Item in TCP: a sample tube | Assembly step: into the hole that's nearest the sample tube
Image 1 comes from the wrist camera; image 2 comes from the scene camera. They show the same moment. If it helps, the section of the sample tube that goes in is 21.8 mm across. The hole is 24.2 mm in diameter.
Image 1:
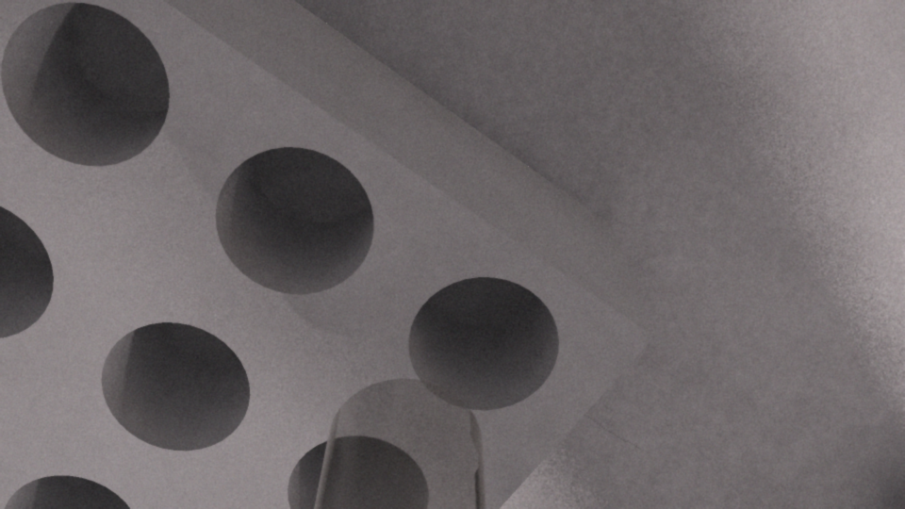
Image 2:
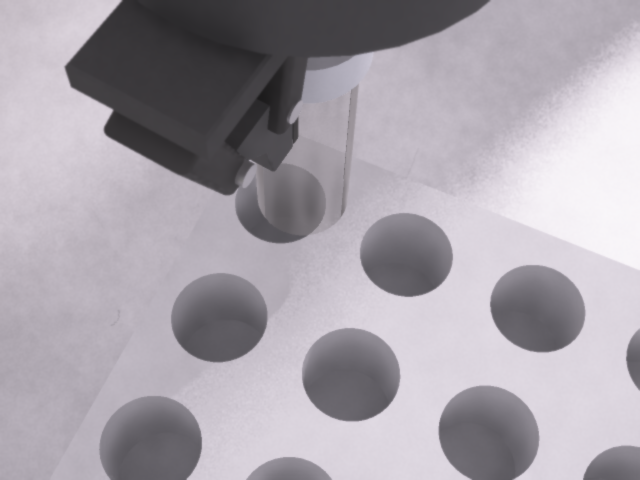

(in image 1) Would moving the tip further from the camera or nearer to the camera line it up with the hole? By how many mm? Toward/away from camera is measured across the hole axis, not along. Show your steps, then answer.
Image 1: tip at (405, 441), hole at (483, 345)
Image 2: tip at (302, 197), hole at (280, 202)
Let g be the gap along the axis, d the offset away from image 1's camera, and s the offset to the right in image 1
s ≈ -11.6 mm
In image 1 it looks 13.0 mm out along the axis: 0.47 g + 0.88 d + 0.06 s = 13.0
In image 2 it looks 5.4 mm across the axis (right is positive): 0.99 d - 0.16 s = 5.4
Solving: g = 22.4 mm, d = 3.6 mm
Answer: nearer, 3.6 mm
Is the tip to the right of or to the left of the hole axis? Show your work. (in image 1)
Tip at (405, 441), hole at (483, 345)
Gap along the axis ≈ 22.4 mm
Pushed straight in, it lands at (411, 364)
Its miss has a component of 72.1 px to the left
Scale that way ≈ 6.2 px/mm
Offset = 72.1 / 6.2 = 11.6 mm
Answer: left
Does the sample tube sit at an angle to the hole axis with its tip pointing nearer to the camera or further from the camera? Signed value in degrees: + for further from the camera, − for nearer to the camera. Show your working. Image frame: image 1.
If it were straight, the sample tube would be seen about 33° from end-on
It's seen about 33° from end-on
Its back end leans 33 - 33 = 0°
Answer: 0
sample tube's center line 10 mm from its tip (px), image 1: (402, 484)
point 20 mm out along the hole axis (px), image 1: (487, 412)
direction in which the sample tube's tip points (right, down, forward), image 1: [0.00, -0.39, 0.92]
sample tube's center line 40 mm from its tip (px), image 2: (304, 103)
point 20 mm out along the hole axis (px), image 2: (279, 163)
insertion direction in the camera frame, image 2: [-0.02, 0.45, 0.89]
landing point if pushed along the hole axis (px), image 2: (302, 239)
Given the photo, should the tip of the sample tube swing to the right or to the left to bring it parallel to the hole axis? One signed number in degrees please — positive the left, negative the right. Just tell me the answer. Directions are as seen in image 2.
0
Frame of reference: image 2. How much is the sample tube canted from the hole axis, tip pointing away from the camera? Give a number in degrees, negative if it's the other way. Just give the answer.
0
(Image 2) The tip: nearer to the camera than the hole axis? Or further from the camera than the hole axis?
nearer
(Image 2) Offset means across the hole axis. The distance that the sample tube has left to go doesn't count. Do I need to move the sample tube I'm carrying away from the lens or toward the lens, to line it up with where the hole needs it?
I need to move it away from the lens.
